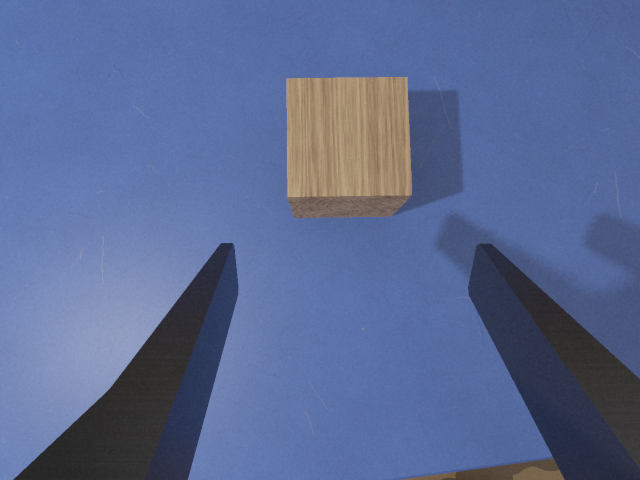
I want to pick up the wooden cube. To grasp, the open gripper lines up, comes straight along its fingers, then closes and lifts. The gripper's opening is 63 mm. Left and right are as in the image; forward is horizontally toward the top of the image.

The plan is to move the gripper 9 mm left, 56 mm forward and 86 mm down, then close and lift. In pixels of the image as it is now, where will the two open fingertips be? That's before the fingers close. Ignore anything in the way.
[254, 161] and [385, 161]

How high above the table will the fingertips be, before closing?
42 mm

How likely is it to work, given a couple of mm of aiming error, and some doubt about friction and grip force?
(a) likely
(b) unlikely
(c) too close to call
b

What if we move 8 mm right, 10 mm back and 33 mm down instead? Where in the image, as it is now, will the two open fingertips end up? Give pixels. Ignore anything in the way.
[278, 302] and [462, 302]

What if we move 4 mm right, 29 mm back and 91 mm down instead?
[279, 338] and [413, 338]

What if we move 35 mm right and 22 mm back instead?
[368, 351] and [608, 351]
